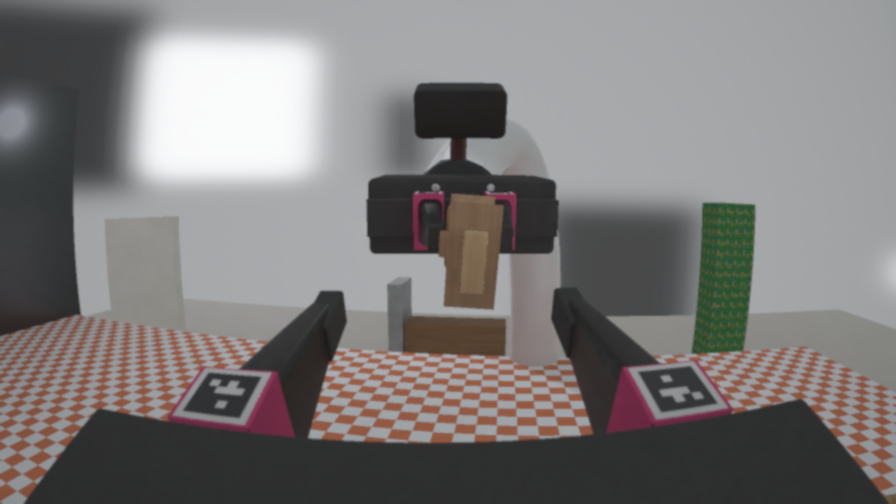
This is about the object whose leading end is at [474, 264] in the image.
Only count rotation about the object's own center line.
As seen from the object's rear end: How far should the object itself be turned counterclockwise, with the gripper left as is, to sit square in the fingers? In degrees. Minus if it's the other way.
-4
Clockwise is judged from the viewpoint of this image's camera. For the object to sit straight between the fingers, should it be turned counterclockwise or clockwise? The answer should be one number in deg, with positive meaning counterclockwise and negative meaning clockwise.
4
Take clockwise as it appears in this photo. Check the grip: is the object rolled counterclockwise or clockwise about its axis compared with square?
Clockwise
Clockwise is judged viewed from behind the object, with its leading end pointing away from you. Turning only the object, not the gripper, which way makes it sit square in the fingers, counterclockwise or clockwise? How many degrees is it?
4° clockwise
